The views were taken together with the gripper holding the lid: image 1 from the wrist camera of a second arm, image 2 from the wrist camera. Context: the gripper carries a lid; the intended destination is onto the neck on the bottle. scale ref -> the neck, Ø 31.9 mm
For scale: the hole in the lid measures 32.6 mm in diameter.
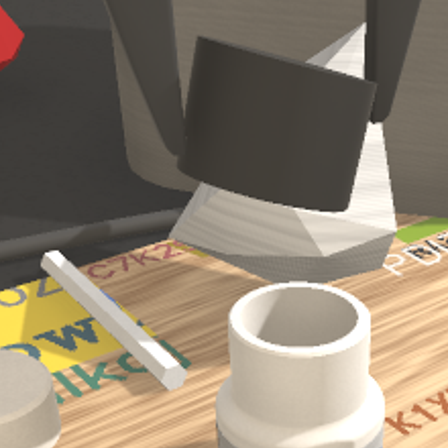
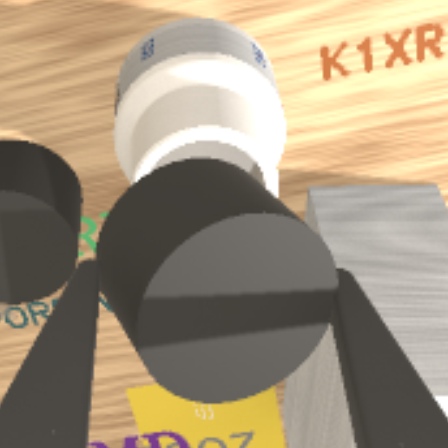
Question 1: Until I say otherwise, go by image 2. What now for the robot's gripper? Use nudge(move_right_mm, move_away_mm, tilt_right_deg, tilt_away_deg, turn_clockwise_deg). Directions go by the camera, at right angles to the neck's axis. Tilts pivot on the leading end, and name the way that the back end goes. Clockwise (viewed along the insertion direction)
nudge(4.5, 6.7, -19, 8, 0)
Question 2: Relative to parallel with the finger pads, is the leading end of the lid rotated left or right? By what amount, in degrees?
left, 19°
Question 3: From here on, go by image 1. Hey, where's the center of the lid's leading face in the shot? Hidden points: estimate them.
(263, 187)
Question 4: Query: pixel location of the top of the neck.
(299, 315)
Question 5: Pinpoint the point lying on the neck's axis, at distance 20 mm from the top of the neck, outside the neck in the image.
(298, 231)
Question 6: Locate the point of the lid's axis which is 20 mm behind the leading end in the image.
(283, 85)
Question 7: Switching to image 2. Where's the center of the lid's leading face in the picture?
(186, 248)
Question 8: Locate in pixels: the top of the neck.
(204, 193)
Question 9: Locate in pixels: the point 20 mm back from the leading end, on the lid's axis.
(229, 299)
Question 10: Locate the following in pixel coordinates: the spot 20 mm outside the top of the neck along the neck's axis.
(210, 249)
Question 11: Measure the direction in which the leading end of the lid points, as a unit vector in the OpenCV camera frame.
[-0.32, -0.48, 0.82]
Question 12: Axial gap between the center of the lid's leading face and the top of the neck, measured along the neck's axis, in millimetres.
27.9 mm
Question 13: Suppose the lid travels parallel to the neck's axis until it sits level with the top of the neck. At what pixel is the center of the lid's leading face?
(181, 168)
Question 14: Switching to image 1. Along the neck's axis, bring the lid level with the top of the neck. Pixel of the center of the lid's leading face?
(267, 307)
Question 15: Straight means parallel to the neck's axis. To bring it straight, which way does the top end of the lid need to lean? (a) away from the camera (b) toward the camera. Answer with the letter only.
b
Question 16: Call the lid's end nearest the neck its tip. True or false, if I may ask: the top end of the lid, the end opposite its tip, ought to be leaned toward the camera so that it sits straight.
True
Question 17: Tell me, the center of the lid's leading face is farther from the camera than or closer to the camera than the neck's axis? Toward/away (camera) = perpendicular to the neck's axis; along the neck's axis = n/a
farther
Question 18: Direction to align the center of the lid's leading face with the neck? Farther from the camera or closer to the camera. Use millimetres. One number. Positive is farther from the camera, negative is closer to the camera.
-3.7
